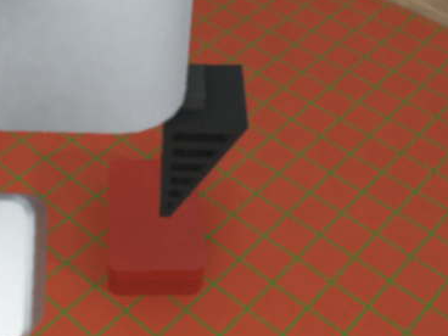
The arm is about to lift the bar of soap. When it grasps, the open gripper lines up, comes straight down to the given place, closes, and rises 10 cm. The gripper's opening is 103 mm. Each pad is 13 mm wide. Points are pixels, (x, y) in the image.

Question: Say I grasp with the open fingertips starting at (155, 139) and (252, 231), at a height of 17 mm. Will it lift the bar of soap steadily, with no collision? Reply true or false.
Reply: false
